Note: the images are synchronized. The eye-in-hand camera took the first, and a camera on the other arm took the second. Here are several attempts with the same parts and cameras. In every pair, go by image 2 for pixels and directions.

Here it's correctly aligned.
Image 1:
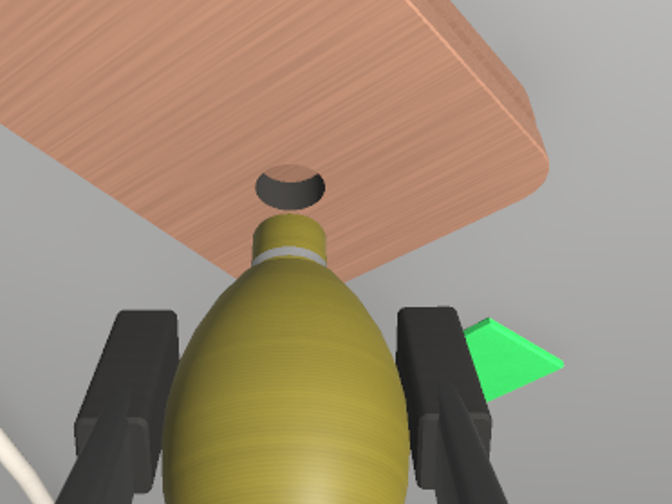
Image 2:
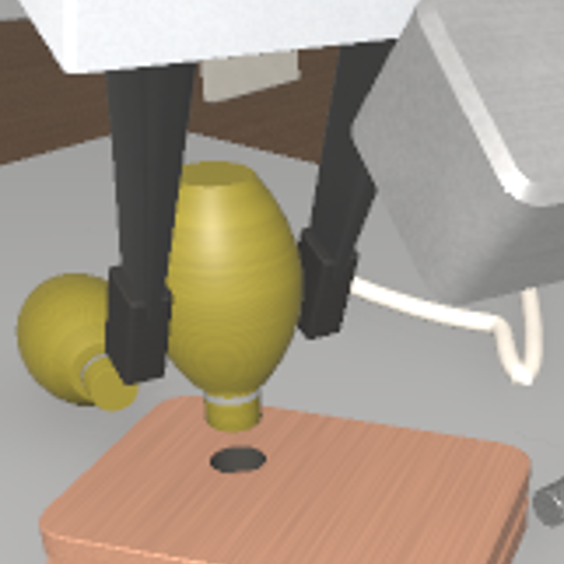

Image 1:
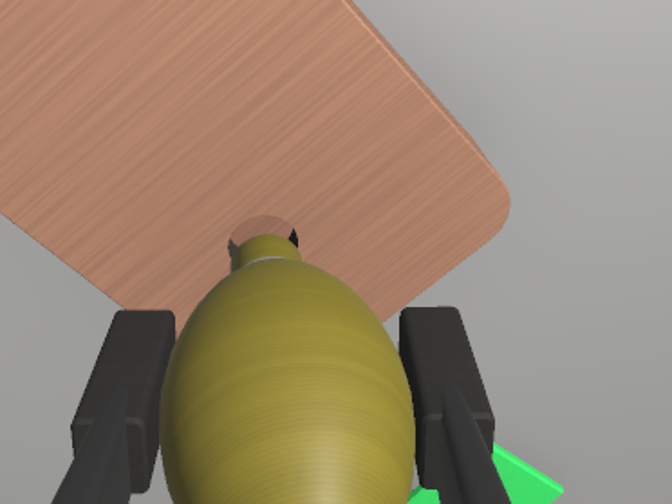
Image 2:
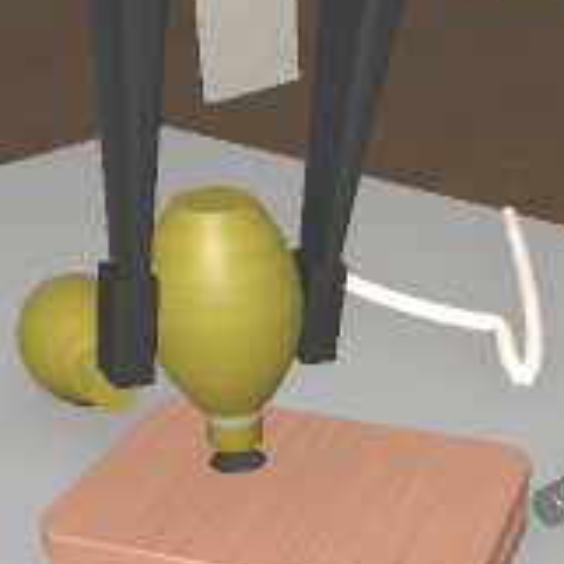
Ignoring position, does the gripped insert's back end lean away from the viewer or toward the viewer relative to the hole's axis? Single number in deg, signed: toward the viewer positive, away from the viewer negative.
0
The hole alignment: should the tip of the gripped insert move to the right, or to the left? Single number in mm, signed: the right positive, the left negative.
0.0
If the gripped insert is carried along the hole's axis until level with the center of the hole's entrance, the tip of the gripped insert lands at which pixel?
(237, 459)

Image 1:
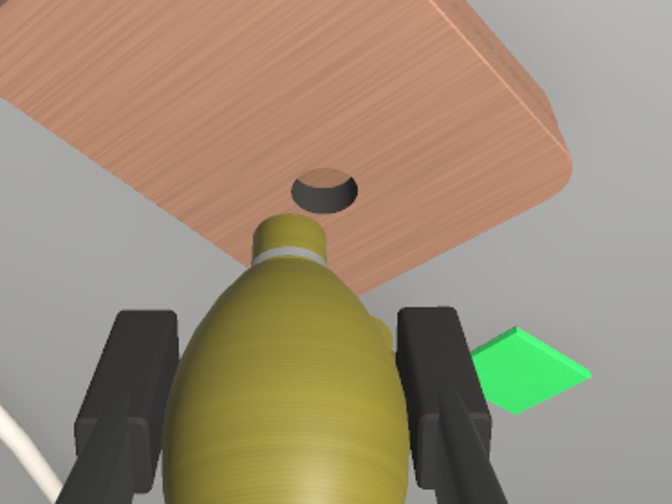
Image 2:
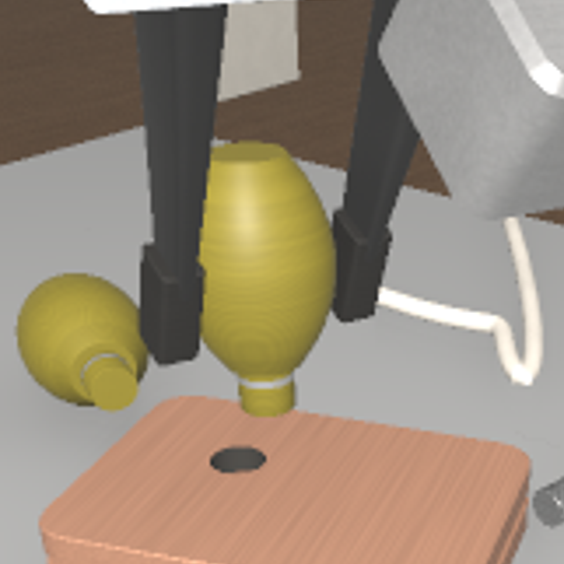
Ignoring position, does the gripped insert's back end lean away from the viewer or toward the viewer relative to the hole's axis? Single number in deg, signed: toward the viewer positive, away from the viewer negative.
-2
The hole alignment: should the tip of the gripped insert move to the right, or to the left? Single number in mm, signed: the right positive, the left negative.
-7.9
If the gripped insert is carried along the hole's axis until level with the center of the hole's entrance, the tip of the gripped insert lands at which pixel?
(272, 461)
